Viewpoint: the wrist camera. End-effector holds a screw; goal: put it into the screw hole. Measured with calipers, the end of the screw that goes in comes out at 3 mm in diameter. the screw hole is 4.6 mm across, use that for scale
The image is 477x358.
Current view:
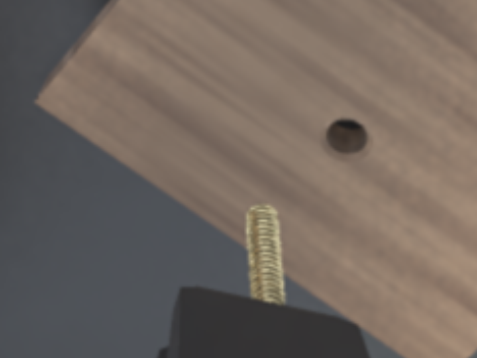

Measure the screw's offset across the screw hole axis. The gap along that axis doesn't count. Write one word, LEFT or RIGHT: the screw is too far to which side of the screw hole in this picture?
LEFT

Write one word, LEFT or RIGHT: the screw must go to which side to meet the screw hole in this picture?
RIGHT

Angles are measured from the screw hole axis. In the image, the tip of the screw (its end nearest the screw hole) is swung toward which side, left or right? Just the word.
left

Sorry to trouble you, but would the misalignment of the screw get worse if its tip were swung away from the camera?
No

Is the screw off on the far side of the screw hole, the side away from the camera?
No

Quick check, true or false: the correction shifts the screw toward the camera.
False
